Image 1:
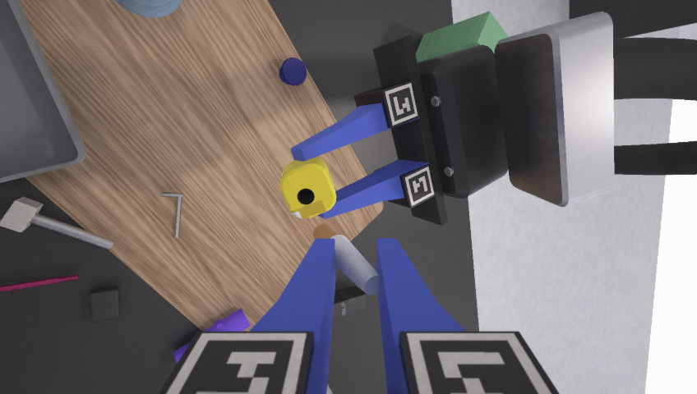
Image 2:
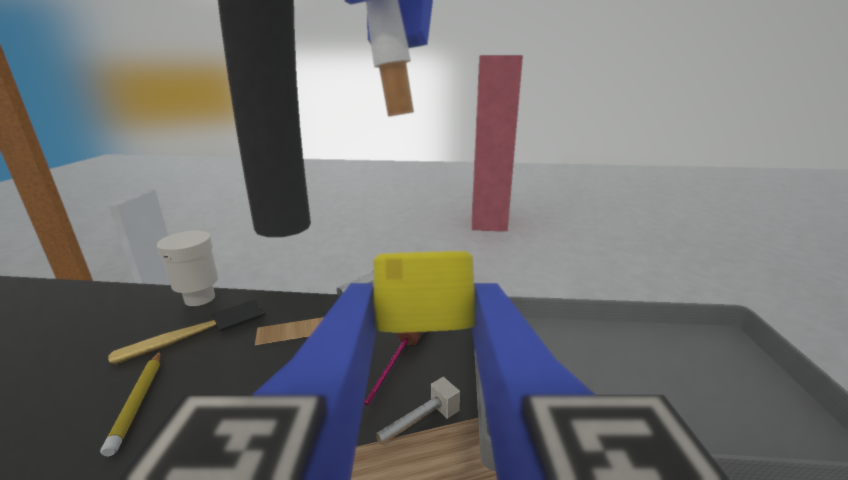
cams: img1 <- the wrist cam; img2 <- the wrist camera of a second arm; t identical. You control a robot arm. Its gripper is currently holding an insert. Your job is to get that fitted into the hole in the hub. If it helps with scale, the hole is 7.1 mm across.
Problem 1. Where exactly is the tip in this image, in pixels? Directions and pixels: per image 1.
(321, 232)
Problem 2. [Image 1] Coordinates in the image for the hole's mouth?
(305, 196)
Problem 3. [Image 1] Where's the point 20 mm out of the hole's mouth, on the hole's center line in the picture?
(305, 216)
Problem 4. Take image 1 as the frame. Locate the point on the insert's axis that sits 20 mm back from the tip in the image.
(351, 262)
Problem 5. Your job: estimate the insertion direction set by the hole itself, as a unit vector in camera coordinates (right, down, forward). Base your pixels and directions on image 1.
[-0.11, -0.35, 0.93]
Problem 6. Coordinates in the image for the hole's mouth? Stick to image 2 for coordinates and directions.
(416, 253)
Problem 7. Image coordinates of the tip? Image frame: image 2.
(401, 115)
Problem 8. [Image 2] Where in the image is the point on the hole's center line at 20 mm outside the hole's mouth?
(413, 168)
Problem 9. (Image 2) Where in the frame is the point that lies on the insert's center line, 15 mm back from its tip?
(388, 42)
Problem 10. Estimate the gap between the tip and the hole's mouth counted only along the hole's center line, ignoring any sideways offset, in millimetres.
31.2 mm
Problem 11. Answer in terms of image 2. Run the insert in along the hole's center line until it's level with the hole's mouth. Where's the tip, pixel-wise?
(405, 253)
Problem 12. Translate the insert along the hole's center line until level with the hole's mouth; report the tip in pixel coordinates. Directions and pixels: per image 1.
(318, 198)
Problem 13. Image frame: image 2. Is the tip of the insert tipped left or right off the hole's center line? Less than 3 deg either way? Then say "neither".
right
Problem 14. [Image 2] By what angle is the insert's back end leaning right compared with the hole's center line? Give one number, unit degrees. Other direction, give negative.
-7.9
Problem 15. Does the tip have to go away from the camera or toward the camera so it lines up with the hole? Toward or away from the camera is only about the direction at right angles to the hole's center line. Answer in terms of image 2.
away
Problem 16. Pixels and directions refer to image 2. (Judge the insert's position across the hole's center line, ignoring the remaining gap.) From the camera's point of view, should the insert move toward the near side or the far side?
Toward the far side.
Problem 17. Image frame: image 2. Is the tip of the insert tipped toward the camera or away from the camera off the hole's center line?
away
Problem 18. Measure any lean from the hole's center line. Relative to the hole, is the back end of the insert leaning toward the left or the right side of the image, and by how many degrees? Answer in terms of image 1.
Toward the right side, 22.0 degrees
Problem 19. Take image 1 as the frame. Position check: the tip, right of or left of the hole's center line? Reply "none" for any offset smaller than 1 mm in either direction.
right
